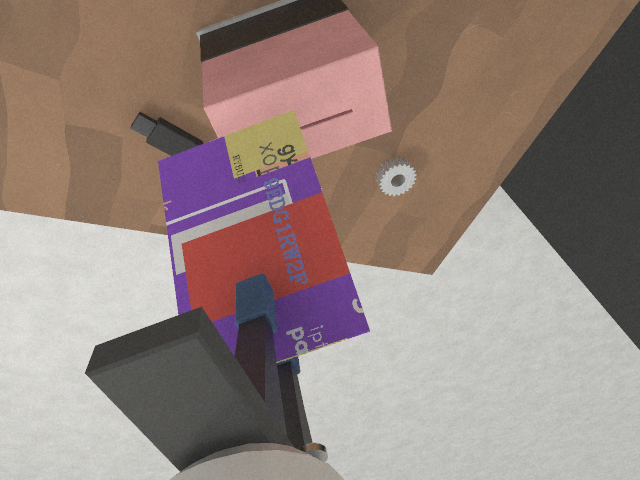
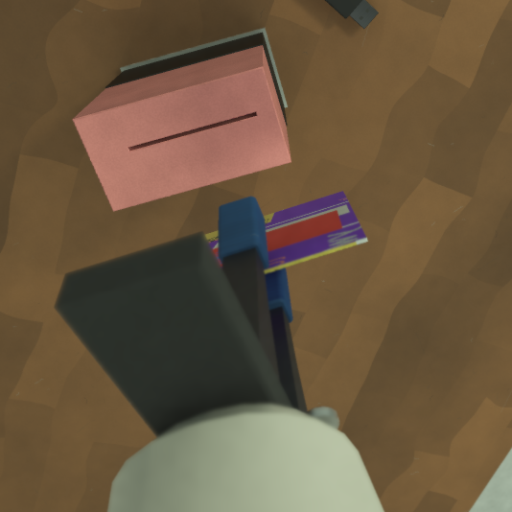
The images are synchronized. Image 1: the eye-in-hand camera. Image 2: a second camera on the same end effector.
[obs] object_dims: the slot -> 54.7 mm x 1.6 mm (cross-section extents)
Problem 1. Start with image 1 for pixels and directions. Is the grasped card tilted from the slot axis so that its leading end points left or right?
Left
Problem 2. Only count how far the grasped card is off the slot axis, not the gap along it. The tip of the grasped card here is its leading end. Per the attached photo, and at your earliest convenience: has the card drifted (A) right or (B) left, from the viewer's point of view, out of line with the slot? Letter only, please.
B
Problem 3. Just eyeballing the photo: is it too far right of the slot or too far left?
It's too far left.
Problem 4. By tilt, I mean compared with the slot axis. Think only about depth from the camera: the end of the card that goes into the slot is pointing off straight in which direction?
Toward the camera
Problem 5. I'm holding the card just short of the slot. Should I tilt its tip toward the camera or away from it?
Away from the camera.
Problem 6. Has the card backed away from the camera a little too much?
No
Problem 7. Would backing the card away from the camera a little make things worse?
No
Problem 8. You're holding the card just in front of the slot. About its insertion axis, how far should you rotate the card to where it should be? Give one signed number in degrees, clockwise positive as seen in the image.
+2°
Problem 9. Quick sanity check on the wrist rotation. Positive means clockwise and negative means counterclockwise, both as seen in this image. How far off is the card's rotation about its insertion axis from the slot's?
-2°
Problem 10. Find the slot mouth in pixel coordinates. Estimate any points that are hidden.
[297, 129]
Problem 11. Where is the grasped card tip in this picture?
[225, 135]
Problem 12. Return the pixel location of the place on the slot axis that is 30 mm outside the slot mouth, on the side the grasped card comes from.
[309, 164]
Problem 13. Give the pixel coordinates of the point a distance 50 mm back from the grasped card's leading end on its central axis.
[252, 251]
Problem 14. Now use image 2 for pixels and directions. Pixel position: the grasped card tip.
[273, 213]
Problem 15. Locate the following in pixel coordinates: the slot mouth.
[192, 131]
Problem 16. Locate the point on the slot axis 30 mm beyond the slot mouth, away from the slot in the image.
[183, 157]
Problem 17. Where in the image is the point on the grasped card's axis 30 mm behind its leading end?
[267, 229]
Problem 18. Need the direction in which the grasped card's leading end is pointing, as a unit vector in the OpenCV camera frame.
[-0.01, -0.05, 1.00]
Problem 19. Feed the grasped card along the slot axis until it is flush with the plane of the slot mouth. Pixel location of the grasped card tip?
[272, 176]
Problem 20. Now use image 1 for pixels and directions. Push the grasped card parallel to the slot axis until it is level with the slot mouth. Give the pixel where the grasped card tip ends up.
[221, 93]
